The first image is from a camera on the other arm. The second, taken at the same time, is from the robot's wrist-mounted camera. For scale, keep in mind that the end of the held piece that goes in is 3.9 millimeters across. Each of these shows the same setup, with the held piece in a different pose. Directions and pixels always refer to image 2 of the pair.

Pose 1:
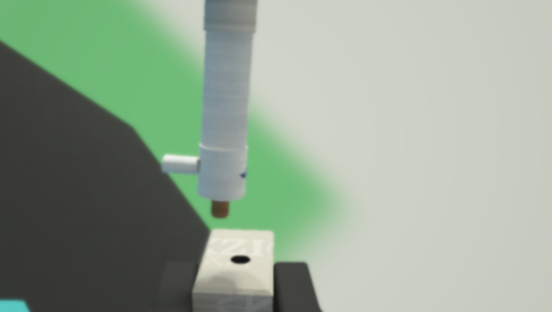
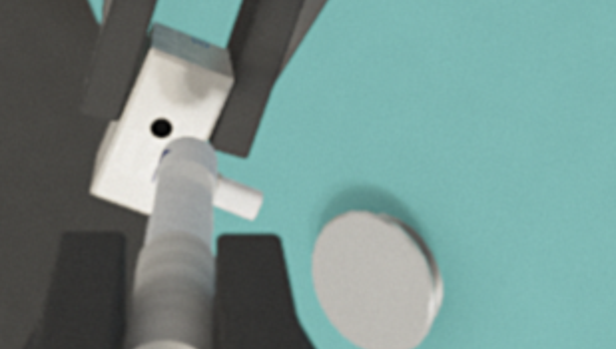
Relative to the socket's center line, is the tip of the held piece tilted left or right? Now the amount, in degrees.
Right, 3°
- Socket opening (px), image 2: (161, 128)
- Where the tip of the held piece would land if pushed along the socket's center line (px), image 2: (188, 125)

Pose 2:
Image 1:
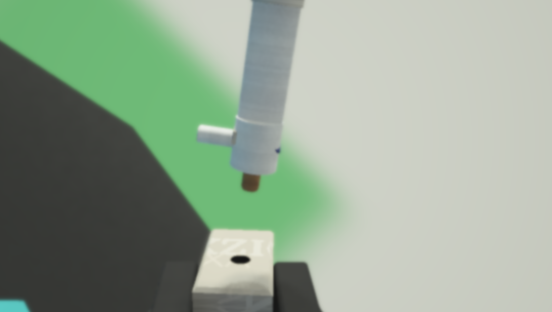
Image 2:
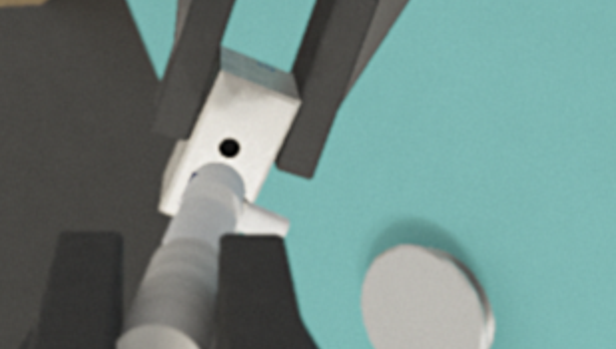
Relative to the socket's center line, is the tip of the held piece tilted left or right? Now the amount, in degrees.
Right, 6°
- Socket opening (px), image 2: (229, 148)
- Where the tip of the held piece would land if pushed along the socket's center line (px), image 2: (220, 143)

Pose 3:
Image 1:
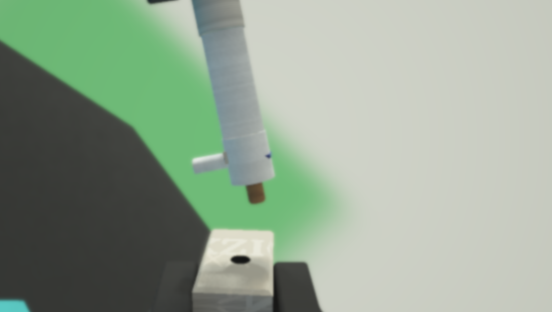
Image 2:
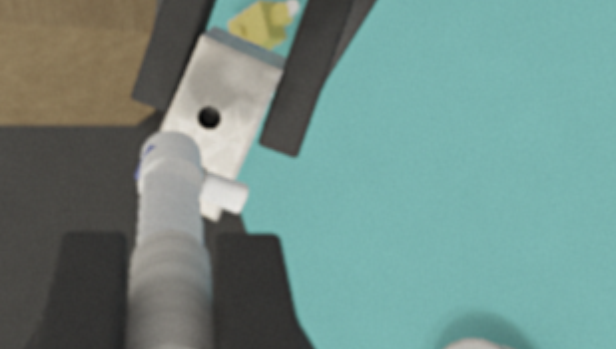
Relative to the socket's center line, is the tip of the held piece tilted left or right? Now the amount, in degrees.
Left, 9°
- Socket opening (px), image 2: (209, 118)
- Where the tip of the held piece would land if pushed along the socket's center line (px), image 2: (183, 129)
